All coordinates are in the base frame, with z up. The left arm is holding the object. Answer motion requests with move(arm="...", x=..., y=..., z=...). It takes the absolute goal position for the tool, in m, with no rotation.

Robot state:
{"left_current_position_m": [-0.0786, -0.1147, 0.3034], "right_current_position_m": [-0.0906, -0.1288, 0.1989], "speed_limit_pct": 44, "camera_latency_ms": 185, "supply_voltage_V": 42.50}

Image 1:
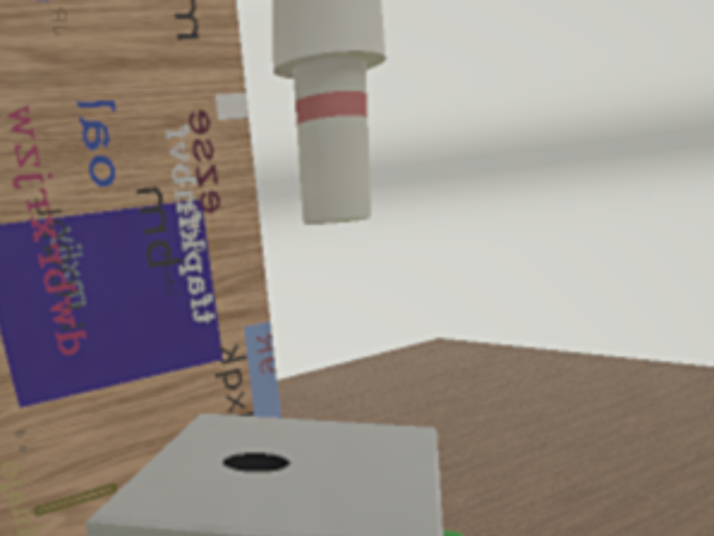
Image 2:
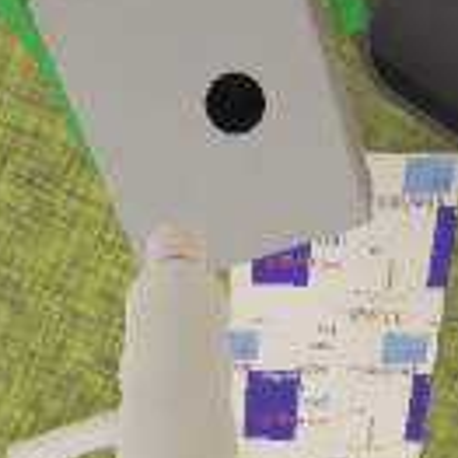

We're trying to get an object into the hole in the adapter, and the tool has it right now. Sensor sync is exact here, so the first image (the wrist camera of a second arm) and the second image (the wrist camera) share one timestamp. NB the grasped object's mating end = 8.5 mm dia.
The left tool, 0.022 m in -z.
move(arm="left", x=-0.0786, y=-0.1147, z=0.2814)
